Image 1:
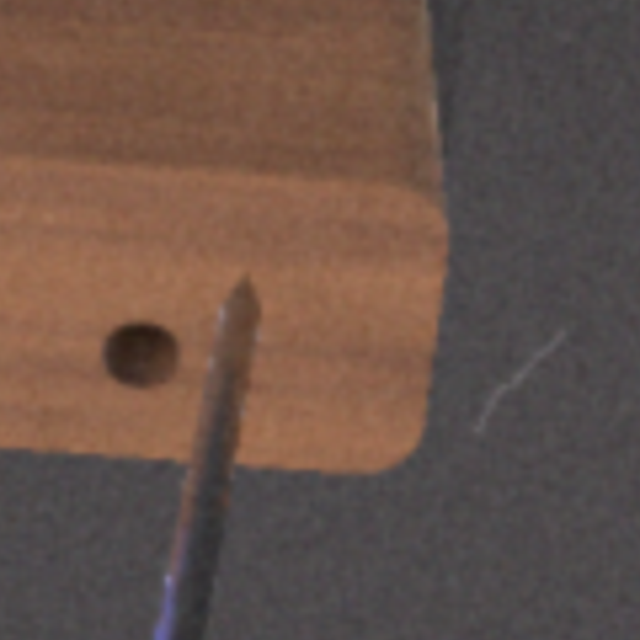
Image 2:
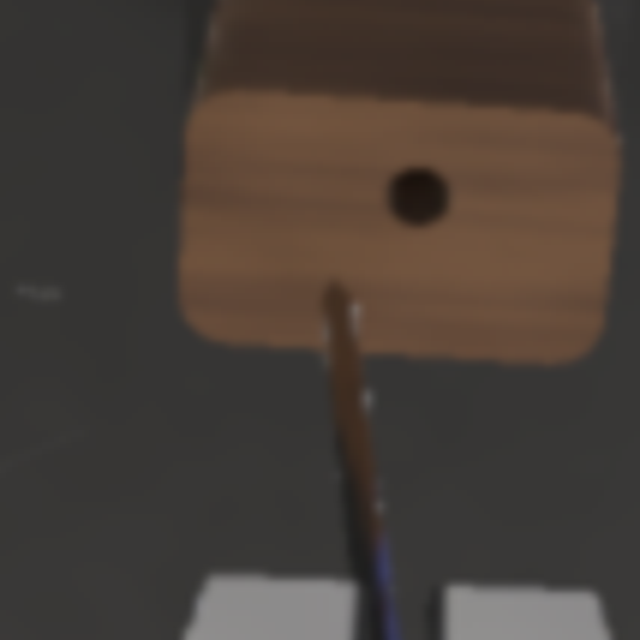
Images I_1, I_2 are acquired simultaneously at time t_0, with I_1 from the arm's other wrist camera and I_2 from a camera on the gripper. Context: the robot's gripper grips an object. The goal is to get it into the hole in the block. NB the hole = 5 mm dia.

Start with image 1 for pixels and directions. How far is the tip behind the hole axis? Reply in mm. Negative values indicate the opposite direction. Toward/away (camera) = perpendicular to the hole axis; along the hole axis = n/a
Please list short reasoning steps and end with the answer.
Image 1: tip at (247, 276), hole at (141, 355)
Image 2: tip at (334, 280), hole at (418, 196)
Let g be the gap along the axis, d the offset away from image 1's camera, and s the offset to the right in image 1
s ≈ 6.2 mm
In image 1 it looks -5.1 mm out along the axis: 0.58 g + 0.82 d - 0.02 s = -5.1
In image 2 it looks 6.5 mm out along the axis: 0.43 g - 0.9 d - 0.01 s = 6.5
Solving: g = 1.0 mm, d = -6.8 mm
Answer: -6.8
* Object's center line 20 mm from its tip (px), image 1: (209, 479)
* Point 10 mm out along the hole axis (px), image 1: (135, 454)
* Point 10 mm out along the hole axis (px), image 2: (417, 256)
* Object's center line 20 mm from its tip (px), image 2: (350, 415)
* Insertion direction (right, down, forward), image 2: [0.00, -0.37, 0.93]
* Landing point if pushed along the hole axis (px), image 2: (334, 274)
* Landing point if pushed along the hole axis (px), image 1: (247, 267)
